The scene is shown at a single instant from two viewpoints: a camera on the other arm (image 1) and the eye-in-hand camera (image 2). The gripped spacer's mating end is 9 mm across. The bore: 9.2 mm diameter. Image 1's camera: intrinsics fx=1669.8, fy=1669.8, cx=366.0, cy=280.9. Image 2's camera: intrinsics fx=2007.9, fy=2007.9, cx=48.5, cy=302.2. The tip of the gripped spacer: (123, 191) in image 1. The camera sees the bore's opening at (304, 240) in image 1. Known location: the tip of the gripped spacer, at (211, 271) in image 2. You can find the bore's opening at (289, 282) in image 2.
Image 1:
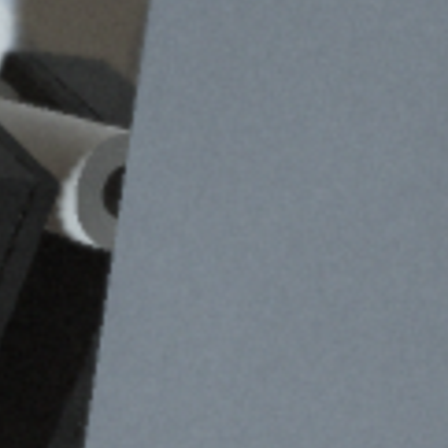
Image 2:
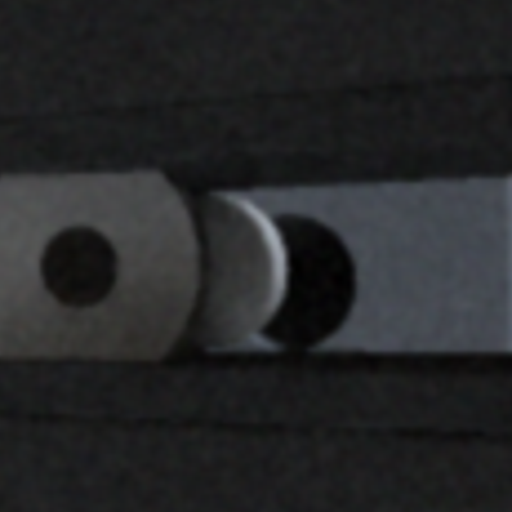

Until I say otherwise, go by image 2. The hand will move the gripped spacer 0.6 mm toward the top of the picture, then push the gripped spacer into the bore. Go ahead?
Not yet. That move goes the wrong way. Shift the gripped spacer 0.6 mm toward the bottom of the picture. Then guide it straight in.
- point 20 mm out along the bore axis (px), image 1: (116, 185)
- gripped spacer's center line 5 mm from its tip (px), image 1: (81, 179)
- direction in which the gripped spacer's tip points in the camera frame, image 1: [0.73, 0.22, -0.65]
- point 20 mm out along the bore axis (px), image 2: (199, 281)
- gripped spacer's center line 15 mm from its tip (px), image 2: (125, 268)
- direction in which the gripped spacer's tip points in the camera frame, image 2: [0.37, -0.01, 0.93]
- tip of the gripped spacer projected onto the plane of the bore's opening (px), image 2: (292, 273)
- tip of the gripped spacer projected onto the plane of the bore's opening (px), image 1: (297, 243)
